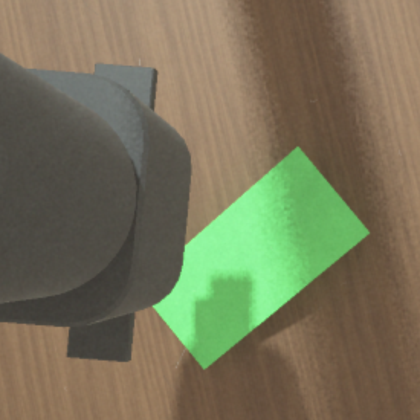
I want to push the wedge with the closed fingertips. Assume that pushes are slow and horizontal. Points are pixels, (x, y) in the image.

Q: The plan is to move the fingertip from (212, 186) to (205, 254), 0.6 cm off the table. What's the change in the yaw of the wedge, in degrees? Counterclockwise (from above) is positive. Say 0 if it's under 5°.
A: 19
